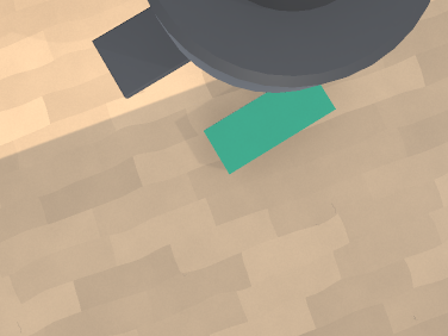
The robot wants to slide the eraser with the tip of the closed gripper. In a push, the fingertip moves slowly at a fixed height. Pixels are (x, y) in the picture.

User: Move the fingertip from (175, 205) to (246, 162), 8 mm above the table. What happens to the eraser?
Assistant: It slides, and turns counterclockwise by about 10° (seen from above).
